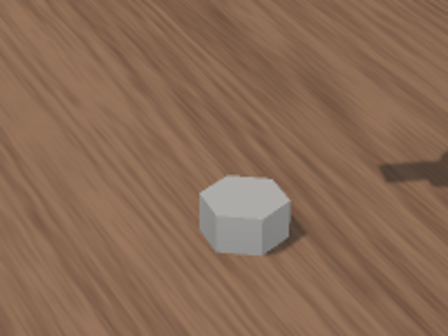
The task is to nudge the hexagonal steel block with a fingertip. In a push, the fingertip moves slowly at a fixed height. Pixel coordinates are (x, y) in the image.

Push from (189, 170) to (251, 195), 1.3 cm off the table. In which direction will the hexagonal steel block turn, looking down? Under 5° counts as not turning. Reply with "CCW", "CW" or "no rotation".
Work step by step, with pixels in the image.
In the image, it goes mostly right.
The center of mass is at (244, 215). Projected to the push's height, it's at (244, 206).
The push's line passes above the center of mass.
Pushing right, above the center of mass, turns it clockwise.
Answer: CW
